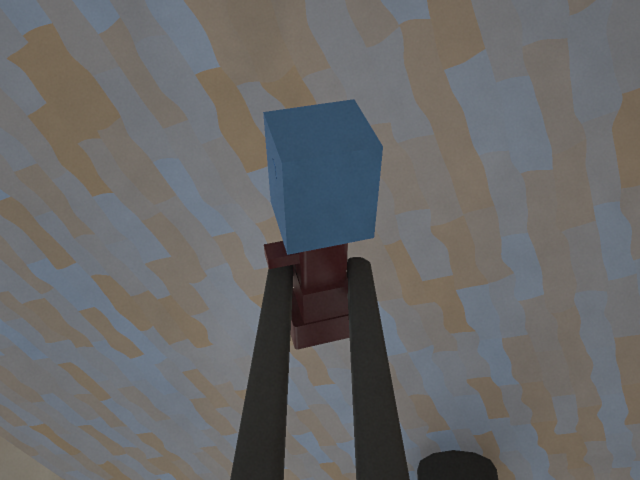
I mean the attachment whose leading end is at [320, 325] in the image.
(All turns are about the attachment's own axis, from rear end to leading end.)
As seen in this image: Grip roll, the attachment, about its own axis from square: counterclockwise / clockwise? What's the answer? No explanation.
counterclockwise
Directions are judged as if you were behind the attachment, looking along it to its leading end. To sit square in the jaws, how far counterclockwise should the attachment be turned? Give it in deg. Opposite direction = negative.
-15
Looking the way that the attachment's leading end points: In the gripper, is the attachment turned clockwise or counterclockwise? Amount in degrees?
counterclockwise, 15°
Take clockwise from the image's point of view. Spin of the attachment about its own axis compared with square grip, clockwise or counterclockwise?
counterclockwise
